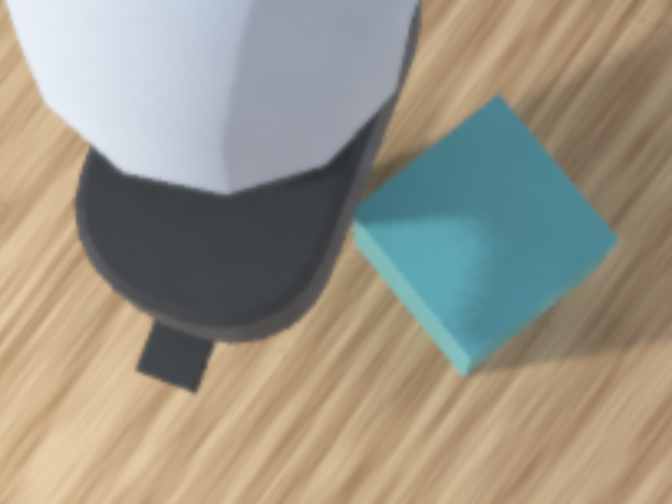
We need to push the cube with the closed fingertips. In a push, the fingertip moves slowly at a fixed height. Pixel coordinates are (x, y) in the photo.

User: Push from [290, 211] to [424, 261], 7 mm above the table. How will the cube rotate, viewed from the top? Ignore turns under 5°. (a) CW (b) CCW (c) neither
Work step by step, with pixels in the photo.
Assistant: In the photo, it goes mostly right.
The center of mass is at [480, 242]. Projected to the push's height, it's at [477, 253].
The push's line passes below the center of mass.
Pushing right, below the center of mass, turns it counterclockwise.
Answer: b
